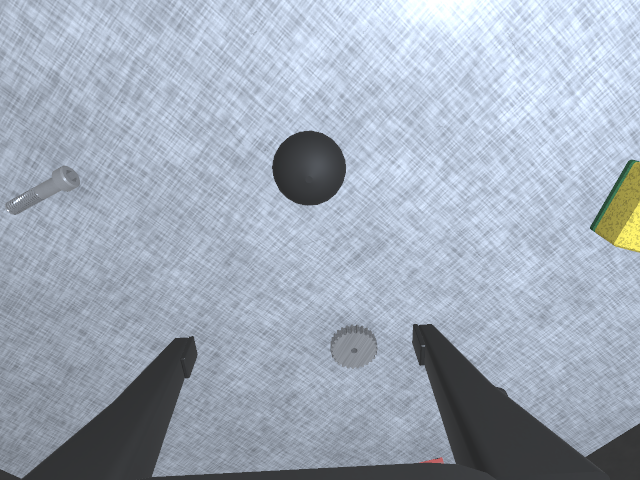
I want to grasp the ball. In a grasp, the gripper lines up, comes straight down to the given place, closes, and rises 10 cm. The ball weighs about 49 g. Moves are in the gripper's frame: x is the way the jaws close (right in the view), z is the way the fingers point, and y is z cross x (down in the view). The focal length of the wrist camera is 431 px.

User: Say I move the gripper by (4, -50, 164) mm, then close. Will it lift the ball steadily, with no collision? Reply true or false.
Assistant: false

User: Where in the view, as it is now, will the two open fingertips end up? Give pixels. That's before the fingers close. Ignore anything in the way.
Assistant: (245, 137) and (370, 130)

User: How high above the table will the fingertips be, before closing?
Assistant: 29 mm
